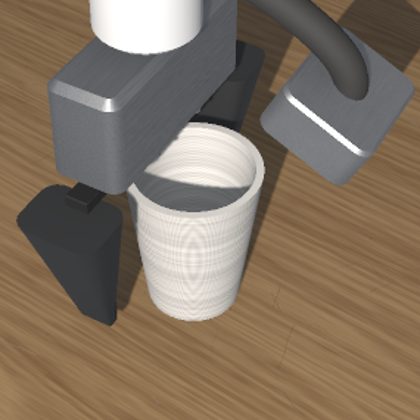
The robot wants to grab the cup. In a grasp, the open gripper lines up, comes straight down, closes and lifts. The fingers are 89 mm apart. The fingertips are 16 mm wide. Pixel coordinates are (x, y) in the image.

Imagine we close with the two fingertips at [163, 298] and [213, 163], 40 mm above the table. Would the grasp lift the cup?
Yes.
